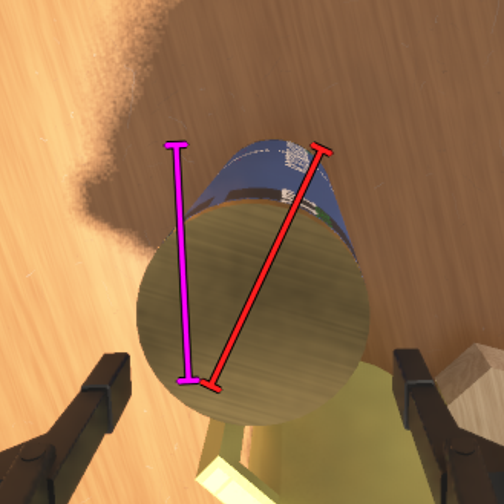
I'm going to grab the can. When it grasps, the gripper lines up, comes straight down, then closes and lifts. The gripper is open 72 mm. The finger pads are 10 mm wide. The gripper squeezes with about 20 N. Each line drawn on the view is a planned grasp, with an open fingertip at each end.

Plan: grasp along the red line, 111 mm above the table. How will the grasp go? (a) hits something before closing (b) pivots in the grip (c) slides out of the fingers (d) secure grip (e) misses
d
